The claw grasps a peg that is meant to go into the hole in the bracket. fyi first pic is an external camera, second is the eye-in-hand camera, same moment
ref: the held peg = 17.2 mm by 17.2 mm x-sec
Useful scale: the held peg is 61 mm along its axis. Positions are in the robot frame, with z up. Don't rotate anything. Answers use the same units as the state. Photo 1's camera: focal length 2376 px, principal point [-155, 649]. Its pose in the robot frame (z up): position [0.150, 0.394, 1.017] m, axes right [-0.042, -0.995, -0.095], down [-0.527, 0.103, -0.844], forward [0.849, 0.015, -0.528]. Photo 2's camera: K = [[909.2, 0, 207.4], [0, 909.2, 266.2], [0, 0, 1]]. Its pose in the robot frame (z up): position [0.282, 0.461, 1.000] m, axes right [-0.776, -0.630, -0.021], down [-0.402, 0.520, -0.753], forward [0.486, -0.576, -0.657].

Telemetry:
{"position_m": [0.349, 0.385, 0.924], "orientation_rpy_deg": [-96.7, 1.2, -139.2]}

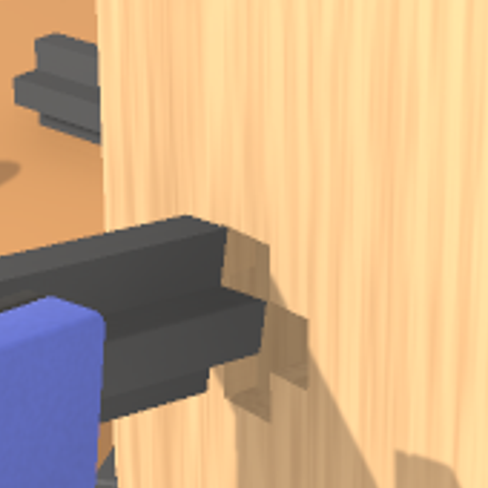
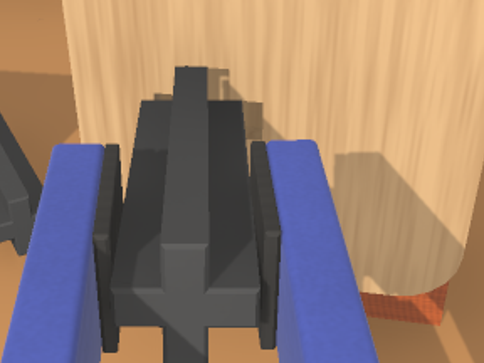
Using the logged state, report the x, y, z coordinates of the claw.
[0.349, 0.385, 0.924]
